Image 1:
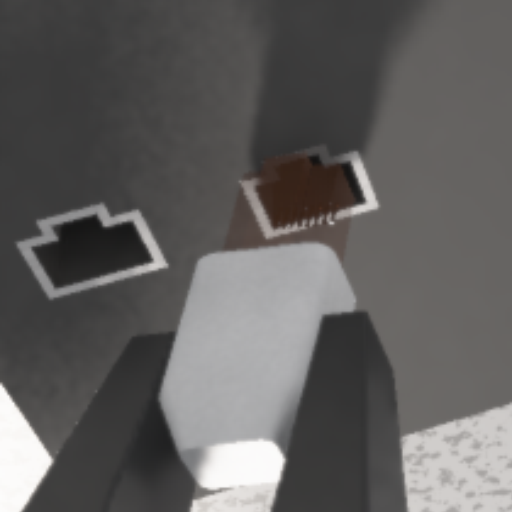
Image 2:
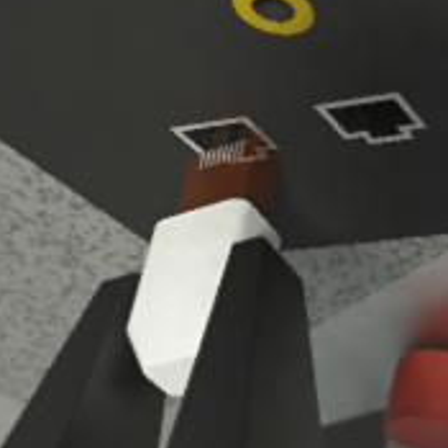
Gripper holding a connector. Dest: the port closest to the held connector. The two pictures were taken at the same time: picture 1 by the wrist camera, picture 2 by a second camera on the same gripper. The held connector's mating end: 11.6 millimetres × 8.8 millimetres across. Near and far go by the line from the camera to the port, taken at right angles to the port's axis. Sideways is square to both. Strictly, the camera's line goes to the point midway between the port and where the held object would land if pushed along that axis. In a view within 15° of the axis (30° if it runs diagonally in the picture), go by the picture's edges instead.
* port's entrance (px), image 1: (311, 194)
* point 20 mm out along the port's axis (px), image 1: (313, 298)
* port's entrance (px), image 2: (224, 138)
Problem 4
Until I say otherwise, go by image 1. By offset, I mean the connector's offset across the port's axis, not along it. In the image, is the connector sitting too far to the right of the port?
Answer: No
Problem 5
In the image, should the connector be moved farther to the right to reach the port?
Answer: Yes
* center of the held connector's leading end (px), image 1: (300, 184)
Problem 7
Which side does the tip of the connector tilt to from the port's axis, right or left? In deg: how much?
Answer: 10° right
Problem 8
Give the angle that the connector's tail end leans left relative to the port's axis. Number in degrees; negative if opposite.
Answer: 10
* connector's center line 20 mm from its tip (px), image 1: (271, 314)
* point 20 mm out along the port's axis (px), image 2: (187, 252)
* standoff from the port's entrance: 1.7 mm
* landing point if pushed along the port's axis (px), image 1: (300, 176)
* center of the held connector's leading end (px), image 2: (235, 157)
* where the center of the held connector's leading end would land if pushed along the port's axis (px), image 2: (238, 148)
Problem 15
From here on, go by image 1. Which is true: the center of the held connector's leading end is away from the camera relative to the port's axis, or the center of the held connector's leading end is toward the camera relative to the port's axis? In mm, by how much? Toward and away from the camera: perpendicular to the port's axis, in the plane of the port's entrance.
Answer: 2.9 mm toward
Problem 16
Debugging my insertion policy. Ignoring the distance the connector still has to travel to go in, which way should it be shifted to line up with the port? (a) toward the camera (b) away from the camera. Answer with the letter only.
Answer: b
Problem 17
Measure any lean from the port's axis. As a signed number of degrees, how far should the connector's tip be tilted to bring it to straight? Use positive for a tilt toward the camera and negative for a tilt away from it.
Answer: -11°
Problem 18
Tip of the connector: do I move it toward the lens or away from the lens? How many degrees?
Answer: Away from the lens, 11°
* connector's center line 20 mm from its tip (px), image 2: (213, 257)
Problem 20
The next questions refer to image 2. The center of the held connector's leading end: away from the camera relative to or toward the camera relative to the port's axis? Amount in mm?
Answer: 2.0 mm away
